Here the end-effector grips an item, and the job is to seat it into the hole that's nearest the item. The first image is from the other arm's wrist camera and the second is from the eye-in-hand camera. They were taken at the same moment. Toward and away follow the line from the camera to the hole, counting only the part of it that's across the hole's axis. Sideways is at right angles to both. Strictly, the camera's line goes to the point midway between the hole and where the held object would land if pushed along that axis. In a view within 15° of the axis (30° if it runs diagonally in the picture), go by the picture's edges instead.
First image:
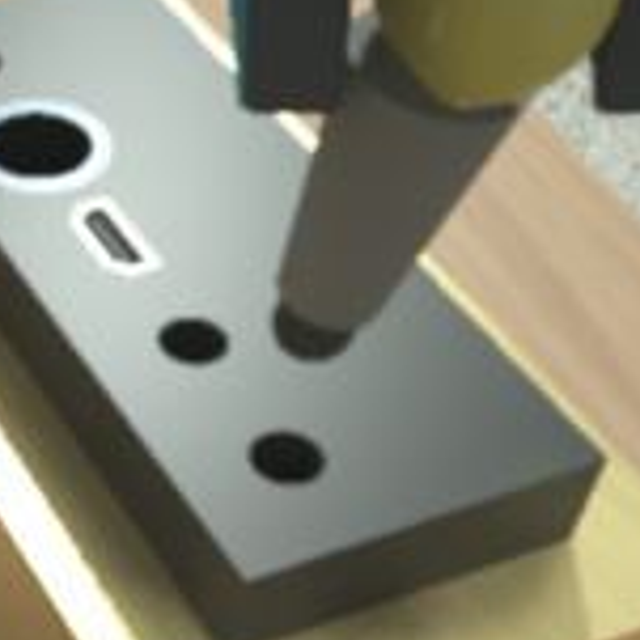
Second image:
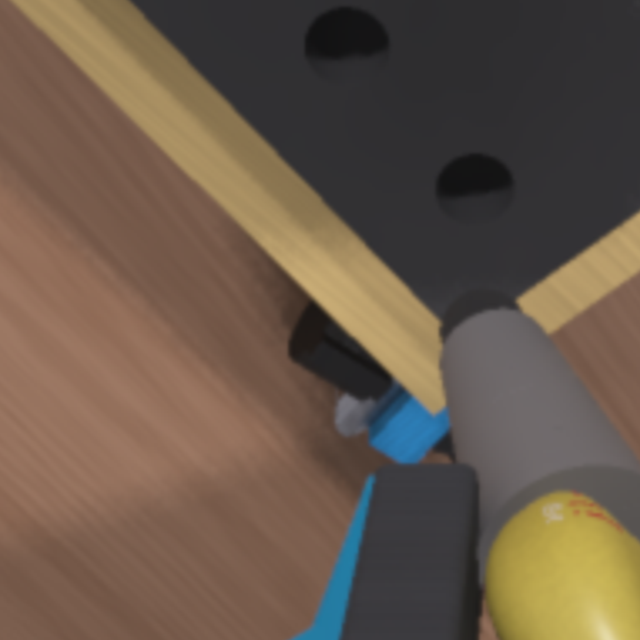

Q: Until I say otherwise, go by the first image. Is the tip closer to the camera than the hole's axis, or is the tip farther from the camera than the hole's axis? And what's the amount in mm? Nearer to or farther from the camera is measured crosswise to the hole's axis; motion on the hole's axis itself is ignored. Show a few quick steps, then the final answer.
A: The first image: tip at (306, 338), hole at (286, 458)
The second image: tip at (478, 318), hole at (475, 189)
Let g be the gap along the axis, d the offset away from the first image's camera, and s the offset to the right in the first image
s ≈ -1.3 mm
In the first image it looks 14.6 mm out along the axis: 0.7 g + 0.71 d = 14.6
In the second image it looks 14.7 mm out along the axis: 0.44 g - 0.88 d + 0.18 s = 14.7
Solving: g = 25.3 mm, d = -4.3 mm
So: Closer, 4.3 mm
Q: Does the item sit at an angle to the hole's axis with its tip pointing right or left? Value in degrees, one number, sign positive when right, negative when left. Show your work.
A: Tip at (306, 338)
30 mm back along its center line: (398, 148)
If it were straight, that would be at (357, 133)
The difference has a component of 43.2 px right
At about 9.7 px/mm, that's 43.2 / 9.7 = 4.5 mm
Its rear end leans asin(4.5 / 30) = 9° that way, so its tip points left
So: -9
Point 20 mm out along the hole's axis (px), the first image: (315, 347)
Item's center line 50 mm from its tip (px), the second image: (600, 603)
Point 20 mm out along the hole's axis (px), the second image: (488, 264)
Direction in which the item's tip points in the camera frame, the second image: [-0.30, -0.53, 0.79]
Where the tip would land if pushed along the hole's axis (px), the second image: (463, 220)
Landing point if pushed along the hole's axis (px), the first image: (270, 478)
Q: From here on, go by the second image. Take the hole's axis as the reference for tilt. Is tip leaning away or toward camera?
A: toward
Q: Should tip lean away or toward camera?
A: away
